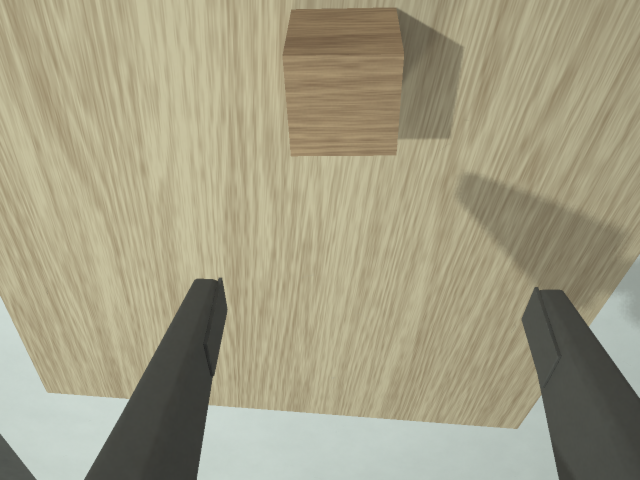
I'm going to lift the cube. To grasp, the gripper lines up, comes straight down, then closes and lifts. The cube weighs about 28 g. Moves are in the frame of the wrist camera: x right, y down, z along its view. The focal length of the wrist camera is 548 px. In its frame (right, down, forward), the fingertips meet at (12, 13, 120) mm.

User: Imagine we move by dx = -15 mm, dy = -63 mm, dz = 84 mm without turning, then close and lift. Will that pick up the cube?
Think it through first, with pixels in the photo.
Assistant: Open fingertips: (225, 101) and (402, 106)
Their height above the table: 10 mm
Way in: clear.
The fingers overlap it by 26 mm from their tips.
Width at the pads: 36 mm
Once gripped, the pads press on it head-on.
Weight: about 28 g
Center of mass: (343, 81), 16 mm horizontally from the middle of where it's gripped
The pads can hold that.
Answer: Yes.

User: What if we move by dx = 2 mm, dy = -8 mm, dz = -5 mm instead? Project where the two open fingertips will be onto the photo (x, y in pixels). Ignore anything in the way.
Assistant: (230, 255) and (547, 265)

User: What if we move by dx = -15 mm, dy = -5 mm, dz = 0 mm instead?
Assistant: (157, 272) and (458, 281)

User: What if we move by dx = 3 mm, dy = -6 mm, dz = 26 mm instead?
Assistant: (253, 260) and (500, 267)

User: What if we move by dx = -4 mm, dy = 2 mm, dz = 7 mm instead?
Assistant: (213, 299) and (498, 308)

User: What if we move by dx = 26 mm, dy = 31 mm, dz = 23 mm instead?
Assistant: (341, 401) and (595, 410)

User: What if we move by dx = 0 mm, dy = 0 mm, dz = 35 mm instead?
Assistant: (246, 281) and (480, 288)

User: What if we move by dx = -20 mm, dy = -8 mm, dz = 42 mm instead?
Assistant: (180, 251) and (403, 257)
